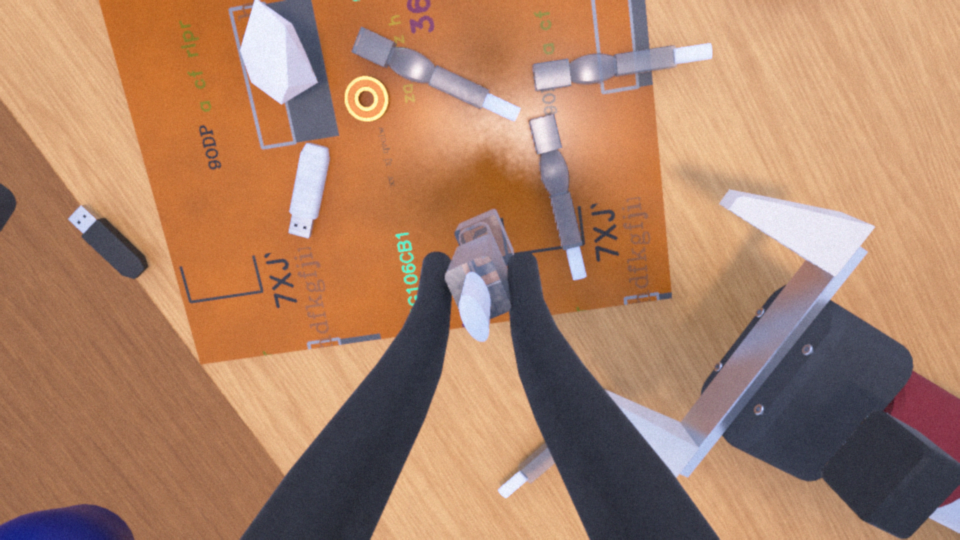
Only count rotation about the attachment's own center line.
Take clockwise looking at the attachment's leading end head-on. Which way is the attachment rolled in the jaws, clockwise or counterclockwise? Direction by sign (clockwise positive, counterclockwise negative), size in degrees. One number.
+24
